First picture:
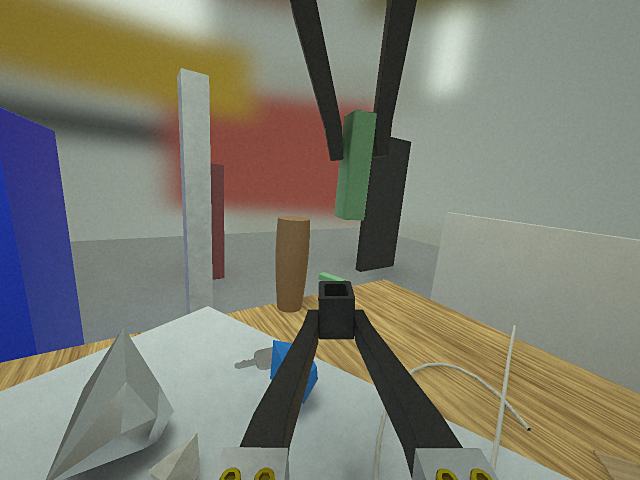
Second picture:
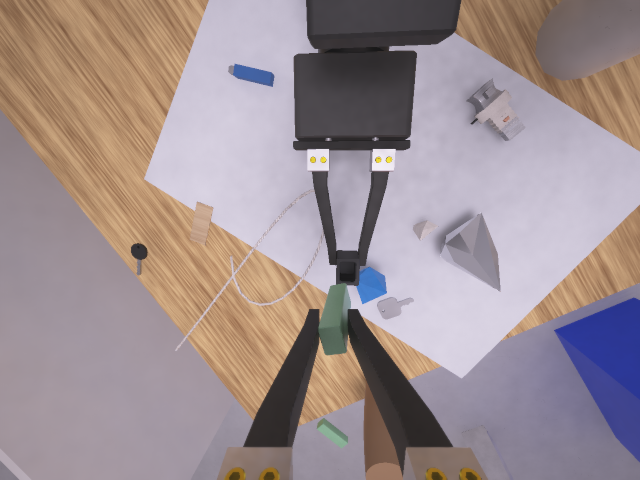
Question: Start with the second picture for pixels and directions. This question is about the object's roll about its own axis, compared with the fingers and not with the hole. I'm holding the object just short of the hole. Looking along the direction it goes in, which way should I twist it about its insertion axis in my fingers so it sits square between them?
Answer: Clockwise
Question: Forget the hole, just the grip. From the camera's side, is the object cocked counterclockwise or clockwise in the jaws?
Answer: counterclockwise
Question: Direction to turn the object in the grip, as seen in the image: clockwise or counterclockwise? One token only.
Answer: clockwise
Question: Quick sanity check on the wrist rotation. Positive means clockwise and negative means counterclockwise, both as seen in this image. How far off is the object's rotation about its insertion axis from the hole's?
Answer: -15°
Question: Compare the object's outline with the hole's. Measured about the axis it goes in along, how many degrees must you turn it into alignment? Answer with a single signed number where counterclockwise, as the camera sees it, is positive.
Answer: -15 degrees
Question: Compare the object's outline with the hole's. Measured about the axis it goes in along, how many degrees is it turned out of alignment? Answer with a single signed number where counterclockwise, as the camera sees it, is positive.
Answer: +15 degrees
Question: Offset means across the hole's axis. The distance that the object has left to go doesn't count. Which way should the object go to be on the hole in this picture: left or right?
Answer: right
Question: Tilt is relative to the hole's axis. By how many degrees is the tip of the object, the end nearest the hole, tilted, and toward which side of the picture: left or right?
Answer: 5° to the right
